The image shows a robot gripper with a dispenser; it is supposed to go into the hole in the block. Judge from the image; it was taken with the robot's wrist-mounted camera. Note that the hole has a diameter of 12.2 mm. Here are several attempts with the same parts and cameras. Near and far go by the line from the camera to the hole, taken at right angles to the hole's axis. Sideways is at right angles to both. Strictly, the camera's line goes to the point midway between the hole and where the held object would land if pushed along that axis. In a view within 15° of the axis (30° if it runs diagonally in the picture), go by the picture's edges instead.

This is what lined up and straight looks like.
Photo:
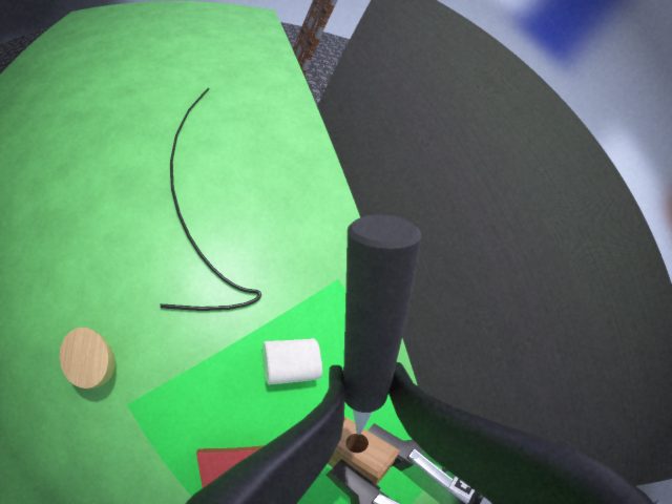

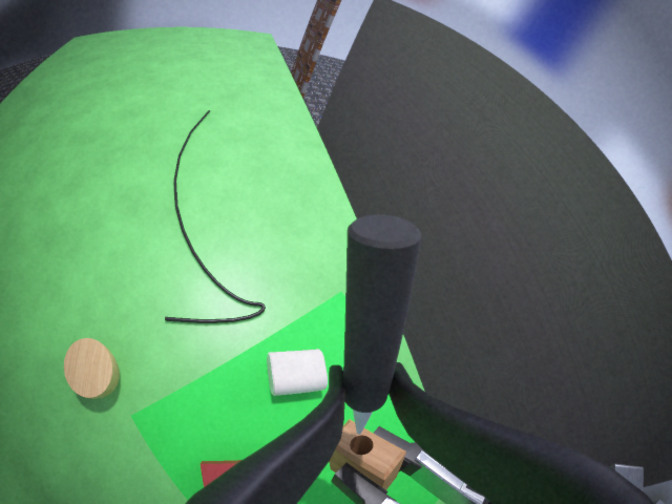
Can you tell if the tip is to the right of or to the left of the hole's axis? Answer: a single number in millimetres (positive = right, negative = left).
-2
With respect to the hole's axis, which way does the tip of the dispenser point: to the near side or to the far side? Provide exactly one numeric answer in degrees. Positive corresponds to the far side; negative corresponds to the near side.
+4

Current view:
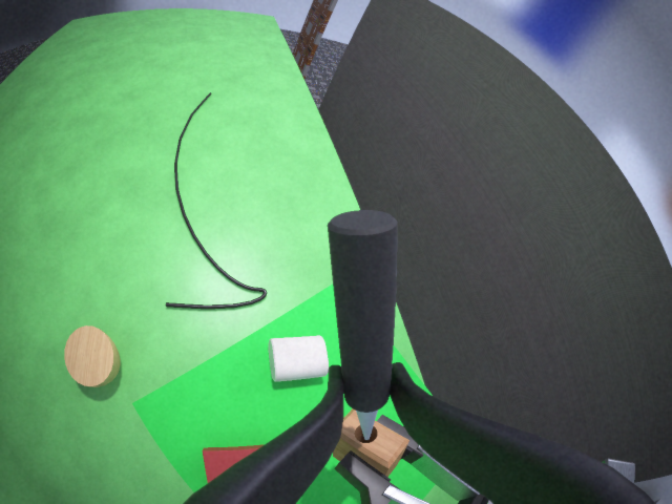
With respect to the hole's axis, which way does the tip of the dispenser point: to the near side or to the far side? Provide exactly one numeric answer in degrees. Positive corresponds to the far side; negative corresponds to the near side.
-3

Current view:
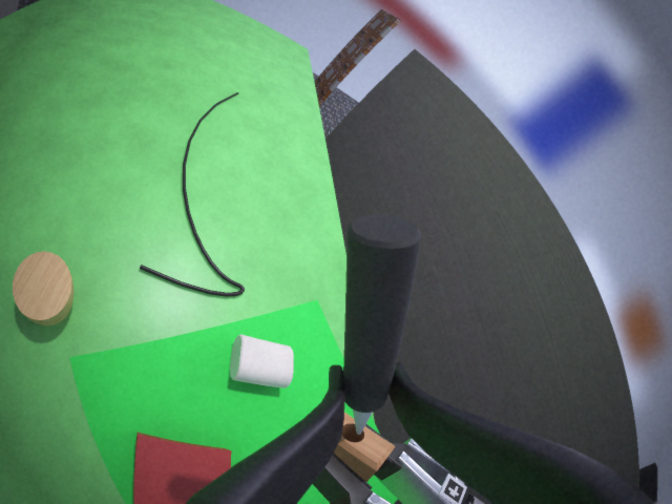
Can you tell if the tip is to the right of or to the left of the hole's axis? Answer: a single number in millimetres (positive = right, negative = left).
+2
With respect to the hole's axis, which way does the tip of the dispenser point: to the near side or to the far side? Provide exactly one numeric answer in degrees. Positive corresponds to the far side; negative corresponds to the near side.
+19

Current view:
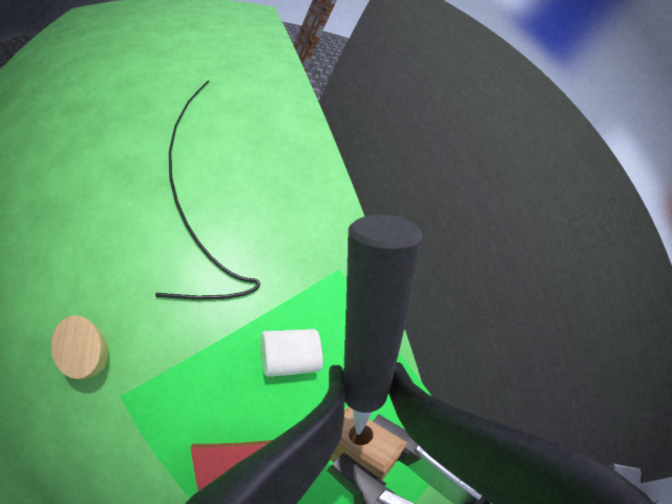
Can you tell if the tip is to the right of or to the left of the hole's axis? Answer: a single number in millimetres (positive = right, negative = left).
-1
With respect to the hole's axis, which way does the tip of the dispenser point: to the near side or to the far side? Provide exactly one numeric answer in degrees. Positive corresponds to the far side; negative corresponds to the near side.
0

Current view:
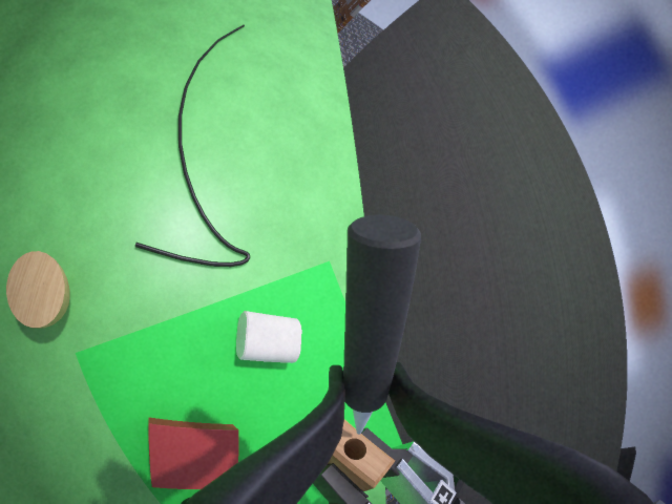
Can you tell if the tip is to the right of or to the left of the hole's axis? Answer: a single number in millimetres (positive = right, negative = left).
0
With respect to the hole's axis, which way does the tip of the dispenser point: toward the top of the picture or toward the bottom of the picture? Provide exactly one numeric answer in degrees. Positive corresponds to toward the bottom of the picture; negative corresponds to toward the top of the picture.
+4

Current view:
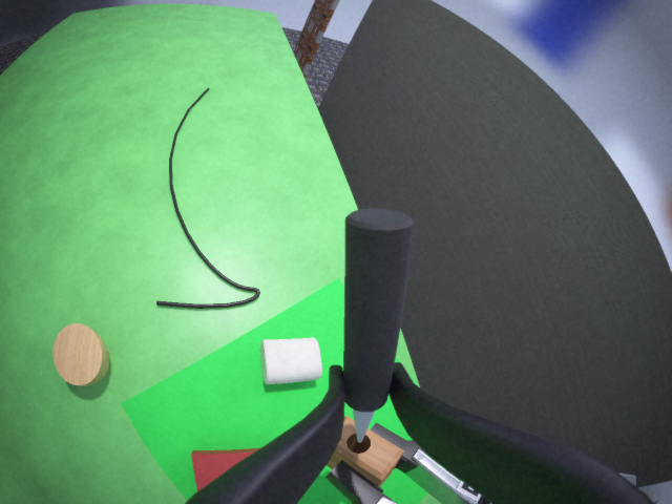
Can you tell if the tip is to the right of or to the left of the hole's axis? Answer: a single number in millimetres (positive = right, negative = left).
0
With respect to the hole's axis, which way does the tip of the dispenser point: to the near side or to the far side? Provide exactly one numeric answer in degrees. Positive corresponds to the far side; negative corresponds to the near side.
-5

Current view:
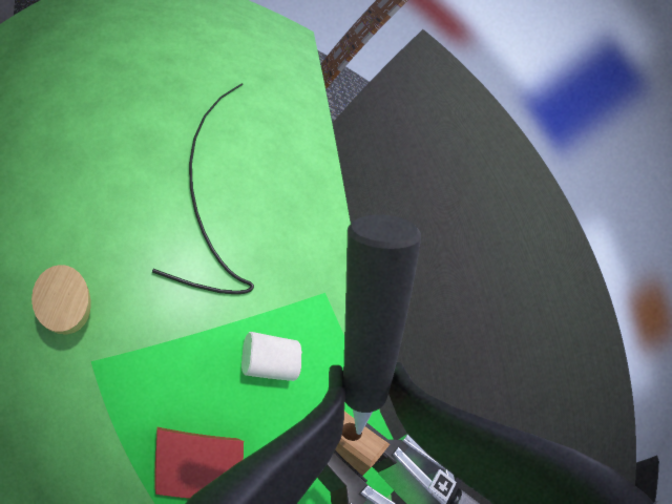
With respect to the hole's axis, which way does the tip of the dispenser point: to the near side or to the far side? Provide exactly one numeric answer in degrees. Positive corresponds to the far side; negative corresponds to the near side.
+14
